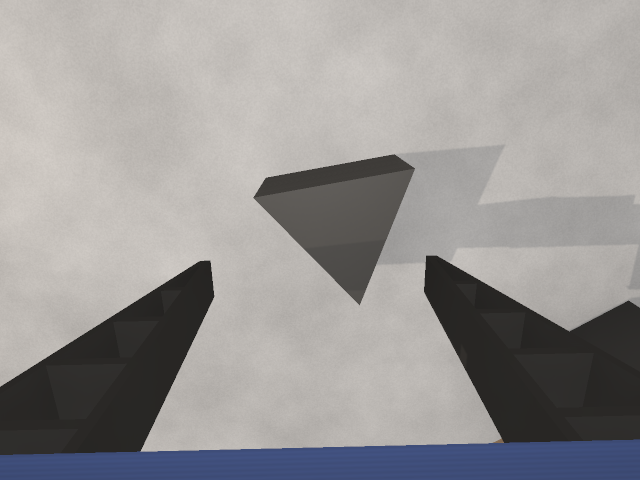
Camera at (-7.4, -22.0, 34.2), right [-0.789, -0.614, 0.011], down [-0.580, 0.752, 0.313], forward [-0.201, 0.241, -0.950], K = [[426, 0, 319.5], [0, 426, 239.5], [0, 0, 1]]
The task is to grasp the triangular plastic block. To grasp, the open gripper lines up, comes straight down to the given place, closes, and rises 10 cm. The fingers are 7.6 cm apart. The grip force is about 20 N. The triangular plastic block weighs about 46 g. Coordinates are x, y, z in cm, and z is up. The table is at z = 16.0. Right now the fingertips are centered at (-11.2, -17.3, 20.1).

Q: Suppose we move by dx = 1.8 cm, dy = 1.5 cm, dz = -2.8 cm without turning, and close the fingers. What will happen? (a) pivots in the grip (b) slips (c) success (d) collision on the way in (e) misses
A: d
